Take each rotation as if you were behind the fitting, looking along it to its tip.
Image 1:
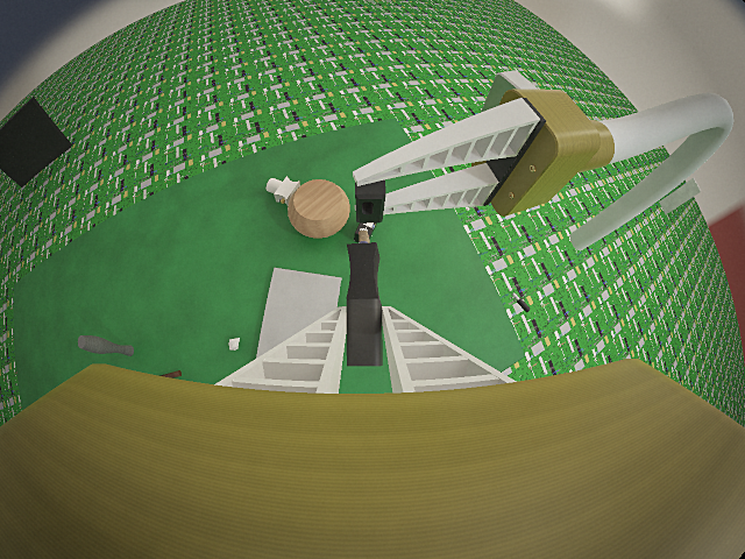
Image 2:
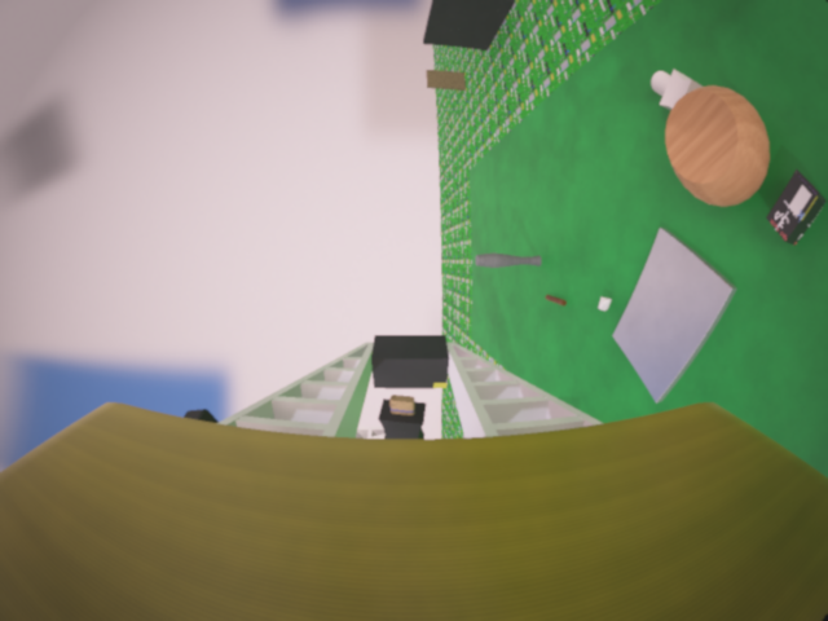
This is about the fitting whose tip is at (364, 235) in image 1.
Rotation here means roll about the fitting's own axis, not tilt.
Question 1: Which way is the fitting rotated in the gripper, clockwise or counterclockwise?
counterclockwise
